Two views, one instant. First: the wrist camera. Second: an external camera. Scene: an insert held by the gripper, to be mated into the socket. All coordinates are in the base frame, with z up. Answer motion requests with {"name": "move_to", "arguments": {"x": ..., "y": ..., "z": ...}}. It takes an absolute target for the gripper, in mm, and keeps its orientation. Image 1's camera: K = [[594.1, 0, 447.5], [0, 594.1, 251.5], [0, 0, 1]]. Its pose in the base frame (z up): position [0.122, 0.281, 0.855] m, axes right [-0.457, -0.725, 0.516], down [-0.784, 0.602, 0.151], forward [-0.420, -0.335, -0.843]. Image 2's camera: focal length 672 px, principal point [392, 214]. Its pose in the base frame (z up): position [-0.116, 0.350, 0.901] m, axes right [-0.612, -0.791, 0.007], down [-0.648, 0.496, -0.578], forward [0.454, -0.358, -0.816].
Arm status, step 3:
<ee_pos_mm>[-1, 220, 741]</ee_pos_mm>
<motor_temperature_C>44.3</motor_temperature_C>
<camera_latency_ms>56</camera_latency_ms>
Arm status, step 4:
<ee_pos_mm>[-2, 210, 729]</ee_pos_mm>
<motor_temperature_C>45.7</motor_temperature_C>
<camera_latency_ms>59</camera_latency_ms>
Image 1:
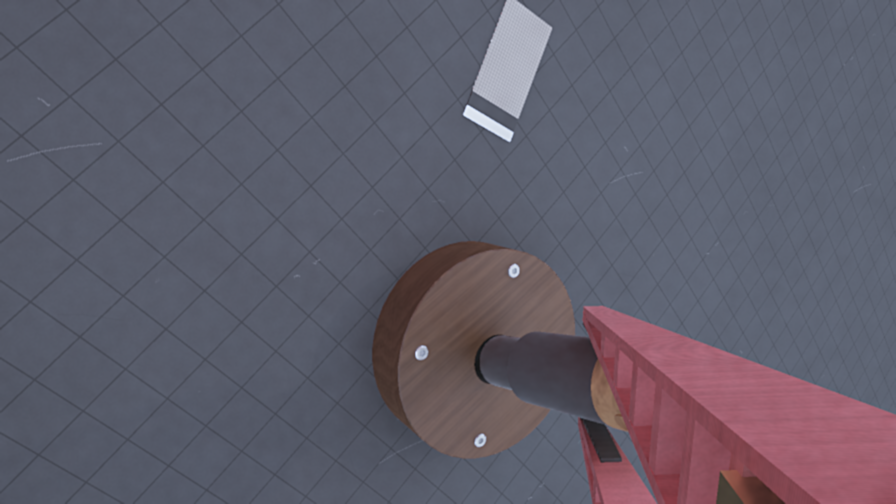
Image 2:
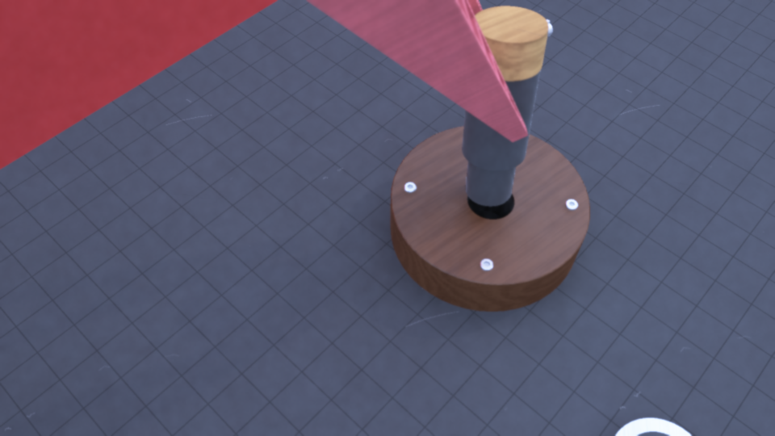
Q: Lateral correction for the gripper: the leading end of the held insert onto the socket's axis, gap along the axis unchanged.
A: {"name": "move_to", "arguments": {"x": -4, "y": 209, "z": 729}}
